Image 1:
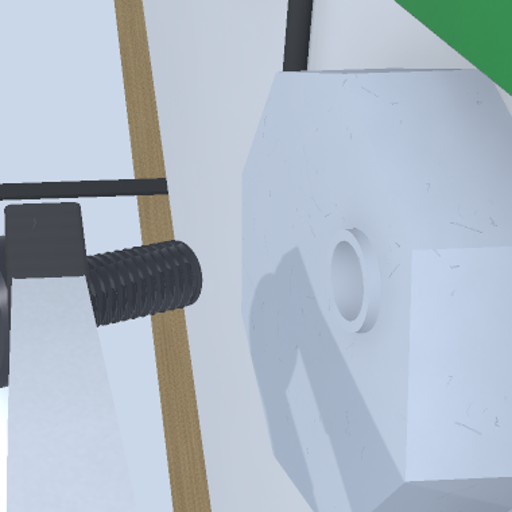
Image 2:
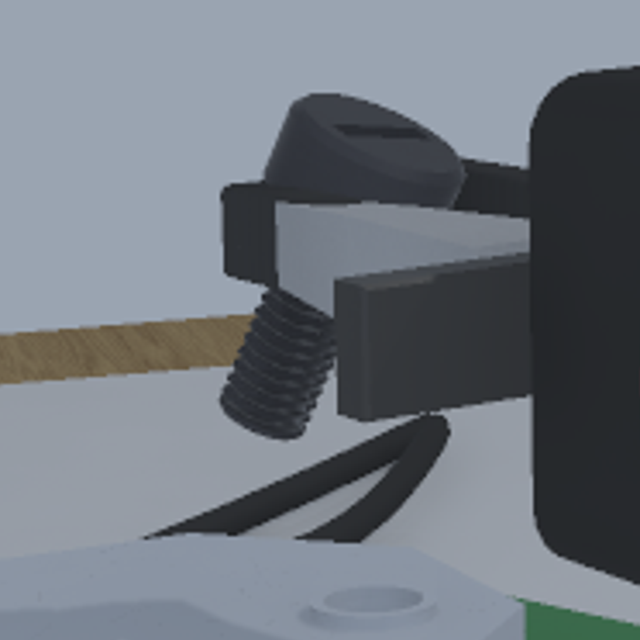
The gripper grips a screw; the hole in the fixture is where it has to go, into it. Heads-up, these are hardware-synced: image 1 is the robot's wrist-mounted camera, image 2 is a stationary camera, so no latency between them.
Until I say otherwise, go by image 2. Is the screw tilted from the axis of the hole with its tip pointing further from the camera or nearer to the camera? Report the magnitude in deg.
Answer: further, 12°
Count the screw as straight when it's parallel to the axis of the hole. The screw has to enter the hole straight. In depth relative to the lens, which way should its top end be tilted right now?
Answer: Away from the lens
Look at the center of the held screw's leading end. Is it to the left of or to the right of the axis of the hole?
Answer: left
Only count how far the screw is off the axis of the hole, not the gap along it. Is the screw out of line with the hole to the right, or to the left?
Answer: left
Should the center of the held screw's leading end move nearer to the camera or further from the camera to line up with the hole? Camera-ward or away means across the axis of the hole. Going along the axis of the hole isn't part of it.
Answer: nearer
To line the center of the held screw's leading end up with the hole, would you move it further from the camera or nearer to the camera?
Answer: nearer
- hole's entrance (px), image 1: (346, 280)
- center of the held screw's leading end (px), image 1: (182, 272)
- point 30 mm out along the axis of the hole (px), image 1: (157, 288)
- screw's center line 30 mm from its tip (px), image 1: (31, 303)
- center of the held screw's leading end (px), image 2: (260, 417)
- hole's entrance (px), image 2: (373, 599)
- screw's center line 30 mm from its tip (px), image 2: (350, 205)
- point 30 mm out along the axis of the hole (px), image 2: (366, 365)
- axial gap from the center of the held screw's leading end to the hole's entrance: 23.1 mm
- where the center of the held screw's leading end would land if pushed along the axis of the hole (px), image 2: (267, 594)
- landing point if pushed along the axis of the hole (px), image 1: (313, 267)
